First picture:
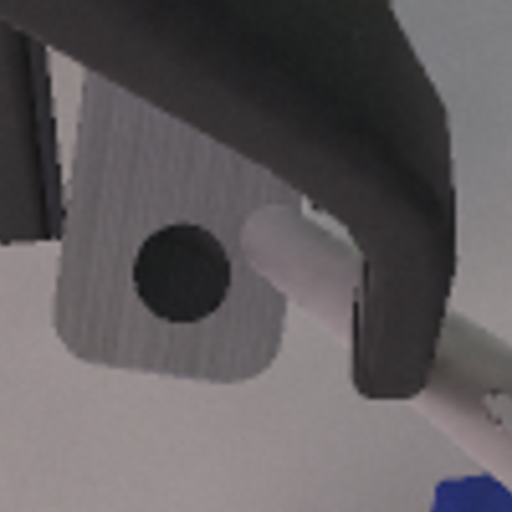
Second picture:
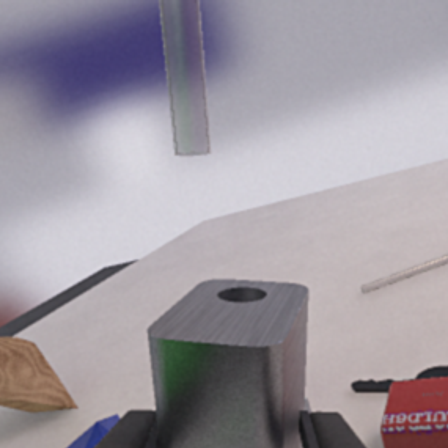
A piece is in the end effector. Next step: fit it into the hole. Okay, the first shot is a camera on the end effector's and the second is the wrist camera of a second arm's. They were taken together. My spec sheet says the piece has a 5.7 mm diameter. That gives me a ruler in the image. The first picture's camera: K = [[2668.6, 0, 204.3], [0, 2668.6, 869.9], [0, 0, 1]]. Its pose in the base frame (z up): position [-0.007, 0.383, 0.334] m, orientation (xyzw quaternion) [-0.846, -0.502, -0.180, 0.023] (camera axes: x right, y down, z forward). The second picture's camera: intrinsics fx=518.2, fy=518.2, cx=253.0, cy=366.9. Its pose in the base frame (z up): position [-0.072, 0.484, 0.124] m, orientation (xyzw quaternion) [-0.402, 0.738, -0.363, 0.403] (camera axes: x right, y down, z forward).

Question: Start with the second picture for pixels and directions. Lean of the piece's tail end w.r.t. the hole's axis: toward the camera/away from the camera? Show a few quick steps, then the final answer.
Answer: If it were straight, the piece would be seen about 87° from end-on
It's seen about 96° from end-on
Its tail end leans 96 - 87 = 9° away from the camera, so its tip points toward the camera
Answer: away
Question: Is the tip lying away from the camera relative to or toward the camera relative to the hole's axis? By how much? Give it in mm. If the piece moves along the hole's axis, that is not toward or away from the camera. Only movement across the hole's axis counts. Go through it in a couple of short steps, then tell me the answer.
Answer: Tip at (193, 153), hole at (242, 294)
Gap along the axis ≈ 23.3 mm
Pushed straight in, it lands at (201, 296)
Its miss has a component of 1.0 px toward the camera
Scale that way ≈ 1.75 px/mm
Offset = 1.0 / 1.75 = 0.6 mm
Answer: 0.6 mm toward
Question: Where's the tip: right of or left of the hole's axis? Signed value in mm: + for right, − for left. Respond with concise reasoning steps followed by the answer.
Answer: Tip at (193, 153), hole at (242, 294)
Gap along the axis ≈ 23.3 mm
Pushed straight in, it lands at (201, 296)
Its miss has a component of 40.8 px left
Scale that way ≈ 5.66 px/mm
Offset = 40.8 / 5.66 = 7.2 mm
Answer: -7.2
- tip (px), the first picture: (275, 239)
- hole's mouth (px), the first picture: (182, 273)
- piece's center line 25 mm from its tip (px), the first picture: (318, 271)
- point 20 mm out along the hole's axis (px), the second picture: (239, 174)
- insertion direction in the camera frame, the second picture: [0.01, 0.90, 0.44]
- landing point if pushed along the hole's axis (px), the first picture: (259, 254)
